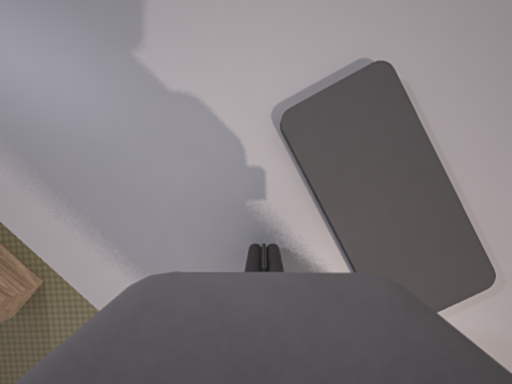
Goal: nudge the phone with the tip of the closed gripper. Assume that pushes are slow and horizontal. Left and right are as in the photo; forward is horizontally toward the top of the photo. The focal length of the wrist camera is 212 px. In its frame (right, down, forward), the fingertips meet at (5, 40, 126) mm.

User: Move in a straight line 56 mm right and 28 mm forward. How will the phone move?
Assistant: It slides along with almost no turn.

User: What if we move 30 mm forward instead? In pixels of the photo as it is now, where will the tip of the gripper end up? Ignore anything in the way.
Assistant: (264, 207)

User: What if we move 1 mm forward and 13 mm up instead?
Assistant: (264, 265)

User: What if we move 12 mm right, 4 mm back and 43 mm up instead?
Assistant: (294, 308)
